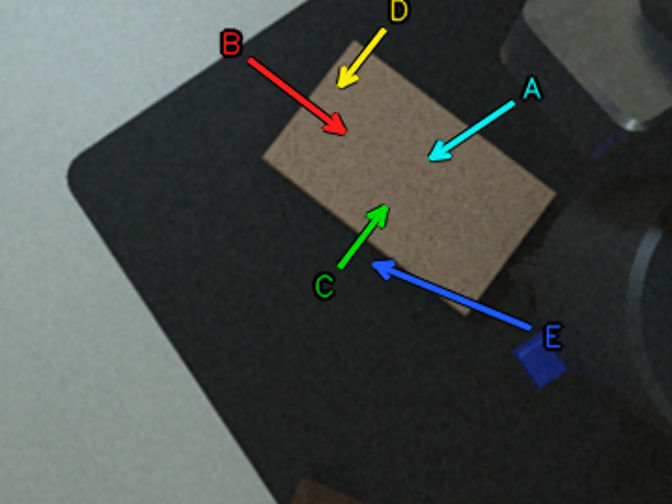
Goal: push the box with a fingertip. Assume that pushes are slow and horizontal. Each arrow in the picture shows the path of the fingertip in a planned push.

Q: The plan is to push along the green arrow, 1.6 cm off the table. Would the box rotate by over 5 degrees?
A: No.
